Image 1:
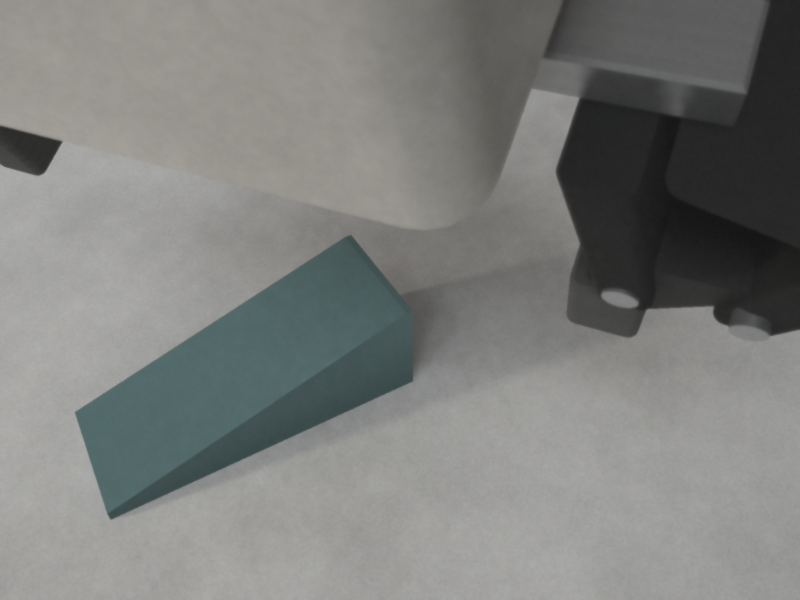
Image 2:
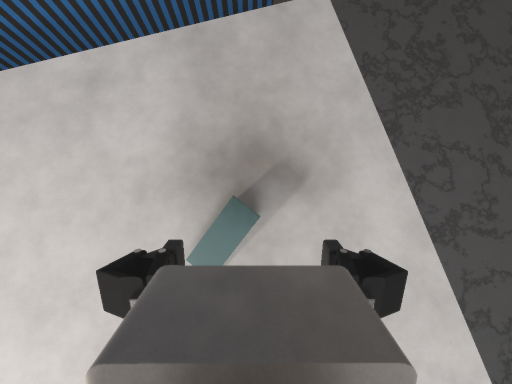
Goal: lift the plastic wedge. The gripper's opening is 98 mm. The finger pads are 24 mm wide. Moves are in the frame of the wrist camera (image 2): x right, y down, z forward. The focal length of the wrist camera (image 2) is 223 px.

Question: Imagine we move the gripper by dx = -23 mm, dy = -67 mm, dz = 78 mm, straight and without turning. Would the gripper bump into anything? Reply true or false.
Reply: false

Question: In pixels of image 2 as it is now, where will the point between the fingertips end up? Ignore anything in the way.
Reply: [232, 171]

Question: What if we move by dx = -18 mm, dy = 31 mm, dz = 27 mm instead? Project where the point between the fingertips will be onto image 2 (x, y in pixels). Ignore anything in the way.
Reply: [232, 284]

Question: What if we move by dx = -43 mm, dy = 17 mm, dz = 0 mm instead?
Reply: [193, 279]
